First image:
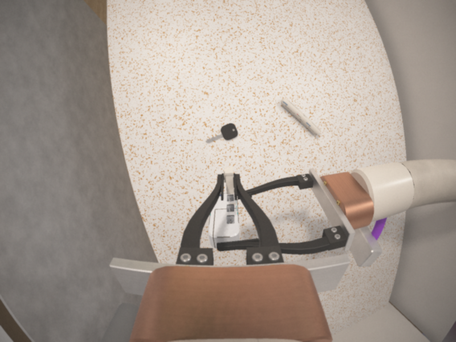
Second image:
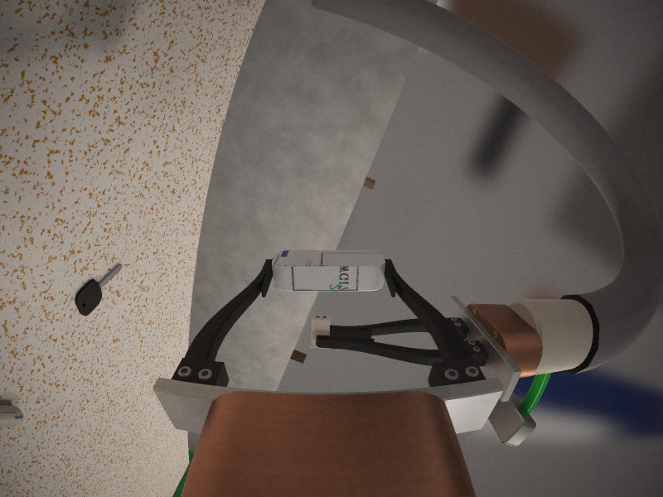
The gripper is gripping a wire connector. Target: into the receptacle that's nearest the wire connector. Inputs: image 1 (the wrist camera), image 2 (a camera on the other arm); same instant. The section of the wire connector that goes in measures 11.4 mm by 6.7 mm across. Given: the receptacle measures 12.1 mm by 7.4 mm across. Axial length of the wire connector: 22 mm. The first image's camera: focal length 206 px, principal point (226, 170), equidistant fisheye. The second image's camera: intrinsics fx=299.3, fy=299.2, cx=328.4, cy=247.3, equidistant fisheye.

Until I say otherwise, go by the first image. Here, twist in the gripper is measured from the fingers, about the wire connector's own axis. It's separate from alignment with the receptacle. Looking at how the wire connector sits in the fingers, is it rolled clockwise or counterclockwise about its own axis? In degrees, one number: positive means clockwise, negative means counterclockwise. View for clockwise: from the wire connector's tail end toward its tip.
0
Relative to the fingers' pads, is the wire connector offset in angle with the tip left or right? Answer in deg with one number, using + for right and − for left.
2
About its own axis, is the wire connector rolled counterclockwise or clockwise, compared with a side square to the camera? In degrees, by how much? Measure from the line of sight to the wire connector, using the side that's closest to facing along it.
Can't tell exactly from this view: somewhere between 14° clockwise and 18° counterclockwise. I'd look again from closer, or from another side.
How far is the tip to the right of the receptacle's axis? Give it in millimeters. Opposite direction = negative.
1.3
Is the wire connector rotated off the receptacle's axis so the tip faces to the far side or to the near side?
near side
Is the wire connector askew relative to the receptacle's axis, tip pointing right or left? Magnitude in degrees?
1° left
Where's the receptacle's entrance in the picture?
(230, 207)
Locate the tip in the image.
(230, 191)
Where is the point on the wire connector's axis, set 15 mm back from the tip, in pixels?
(229, 176)
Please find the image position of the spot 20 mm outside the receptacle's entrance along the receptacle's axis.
(228, 191)
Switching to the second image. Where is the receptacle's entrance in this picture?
(320, 286)
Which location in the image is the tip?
(321, 316)
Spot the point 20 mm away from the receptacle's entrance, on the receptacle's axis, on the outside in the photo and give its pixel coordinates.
(320, 315)
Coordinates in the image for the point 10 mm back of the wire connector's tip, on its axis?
(320, 330)
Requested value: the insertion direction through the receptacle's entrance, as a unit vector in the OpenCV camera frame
[0.00, -0.95, -0.31]
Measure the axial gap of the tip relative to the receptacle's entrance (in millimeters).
20.4
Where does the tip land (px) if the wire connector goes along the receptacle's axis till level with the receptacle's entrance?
(320, 287)
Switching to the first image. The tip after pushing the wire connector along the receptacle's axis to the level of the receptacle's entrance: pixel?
(231, 208)
